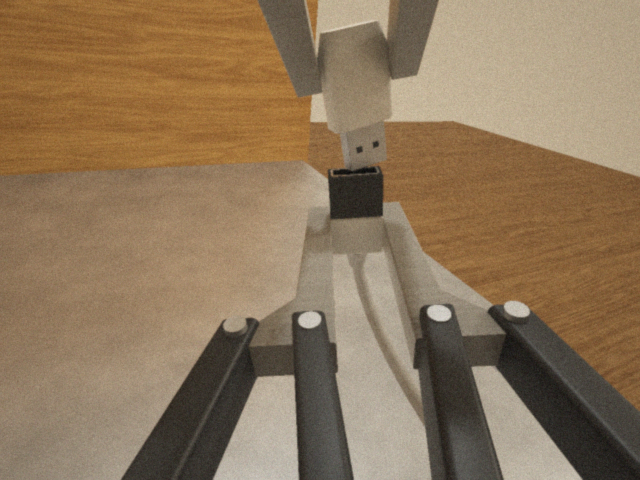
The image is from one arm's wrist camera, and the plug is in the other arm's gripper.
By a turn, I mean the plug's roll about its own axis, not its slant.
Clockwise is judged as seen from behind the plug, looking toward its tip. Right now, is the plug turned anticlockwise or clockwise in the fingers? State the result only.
Anticlockwise
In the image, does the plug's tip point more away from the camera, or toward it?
Away
